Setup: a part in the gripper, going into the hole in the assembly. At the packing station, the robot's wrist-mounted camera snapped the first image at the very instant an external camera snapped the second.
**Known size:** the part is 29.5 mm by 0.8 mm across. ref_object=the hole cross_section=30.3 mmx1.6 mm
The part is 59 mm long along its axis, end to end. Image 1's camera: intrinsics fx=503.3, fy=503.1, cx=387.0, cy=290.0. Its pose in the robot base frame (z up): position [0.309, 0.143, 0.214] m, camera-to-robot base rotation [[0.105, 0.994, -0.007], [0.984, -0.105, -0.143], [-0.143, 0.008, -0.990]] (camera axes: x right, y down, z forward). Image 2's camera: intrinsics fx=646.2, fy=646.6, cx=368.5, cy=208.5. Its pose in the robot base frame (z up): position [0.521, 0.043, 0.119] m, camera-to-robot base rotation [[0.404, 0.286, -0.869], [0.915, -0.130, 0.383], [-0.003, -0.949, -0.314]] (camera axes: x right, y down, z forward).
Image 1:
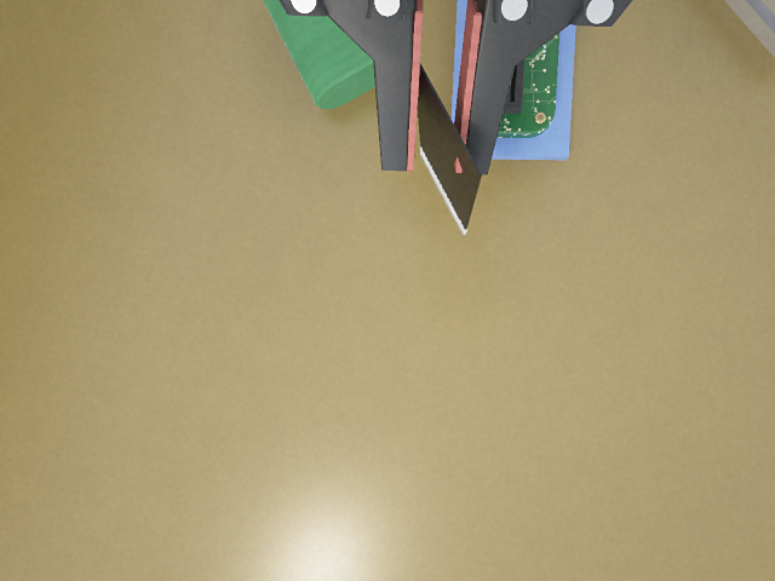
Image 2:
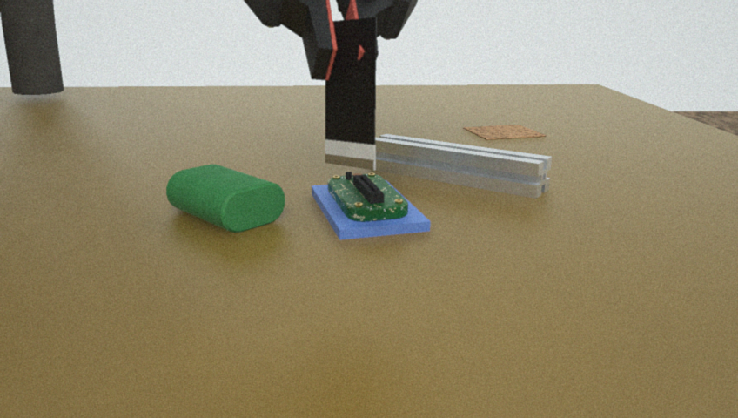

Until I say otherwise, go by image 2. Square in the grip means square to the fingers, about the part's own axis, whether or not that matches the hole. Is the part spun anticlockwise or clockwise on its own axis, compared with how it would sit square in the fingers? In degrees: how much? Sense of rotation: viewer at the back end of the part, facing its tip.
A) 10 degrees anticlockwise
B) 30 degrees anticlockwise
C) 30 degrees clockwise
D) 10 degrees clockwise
B
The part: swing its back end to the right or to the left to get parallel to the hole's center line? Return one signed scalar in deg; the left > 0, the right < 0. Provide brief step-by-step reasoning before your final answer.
Tip at [349, 166]
50 mm back along its center line: [349, 41]
If it were straight, that would be at [347, 42]
The difference has a component of 1.9 px to the right
At about 2.53 px/mm, that's 1.9 / 2.53 = 0.8 mm
Its back end leans asin(0.8 / 50) = 1° that way, so its tip points to the left
=> 1
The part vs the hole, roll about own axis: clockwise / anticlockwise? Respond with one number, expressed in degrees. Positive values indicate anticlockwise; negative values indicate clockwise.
30
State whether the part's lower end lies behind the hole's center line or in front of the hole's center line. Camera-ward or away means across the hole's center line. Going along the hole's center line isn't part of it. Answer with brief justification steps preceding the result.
Image 2: tip at [349, 166], hole at [367, 183]
Image 1: tip at [442, 196], hole at [514, 59]
Let g be the gap along the axis, d the offset away from image 2's camera, and s the offset to the right in image 2
s ≈ -8.4 mm
In image 2 it looks 7.2 mm out along the axis: 0.96 g + 0.28 d = 7.2
In image 1 it looks -42.1 mm out along the axis: 0.41 g + 0.91 d - 0.06 s = -42.1
Solving: g = 24.4 mm, d = -57.8 mm
=> In front
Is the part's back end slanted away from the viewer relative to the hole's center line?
Yes
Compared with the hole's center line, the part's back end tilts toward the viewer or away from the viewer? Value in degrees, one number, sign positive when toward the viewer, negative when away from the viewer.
-7
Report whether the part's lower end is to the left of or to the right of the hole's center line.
Left
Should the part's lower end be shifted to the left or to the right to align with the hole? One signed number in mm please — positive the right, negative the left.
8.4
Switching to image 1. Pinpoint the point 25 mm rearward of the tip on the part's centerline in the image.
[444, 169]
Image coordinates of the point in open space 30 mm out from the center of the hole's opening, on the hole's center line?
[525, 14]
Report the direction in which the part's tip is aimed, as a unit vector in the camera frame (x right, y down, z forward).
[0.09, 0.10, 0.99]
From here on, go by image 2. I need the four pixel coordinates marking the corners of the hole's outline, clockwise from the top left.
[359, 176], [361, 175], [377, 191], [374, 192]
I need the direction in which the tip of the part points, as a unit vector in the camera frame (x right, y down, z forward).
[-0.01, 0.98, 0.20]
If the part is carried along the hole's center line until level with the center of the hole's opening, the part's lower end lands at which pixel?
[349, 221]
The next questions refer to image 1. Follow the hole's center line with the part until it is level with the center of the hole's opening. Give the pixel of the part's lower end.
[445, 208]
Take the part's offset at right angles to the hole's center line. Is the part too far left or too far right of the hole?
left
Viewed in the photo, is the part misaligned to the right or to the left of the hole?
Left
